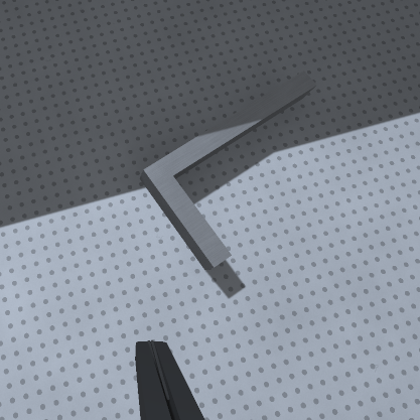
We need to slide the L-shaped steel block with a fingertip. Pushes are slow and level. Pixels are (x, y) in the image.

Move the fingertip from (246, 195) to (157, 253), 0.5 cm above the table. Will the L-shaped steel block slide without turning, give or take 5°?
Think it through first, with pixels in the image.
In the image, it goes mostly left.
The center of mass is at (216, 158).
The push's line passes below the center of mass.
Pushing left, below the center of mass, turns it clockwise.
Answer: No.
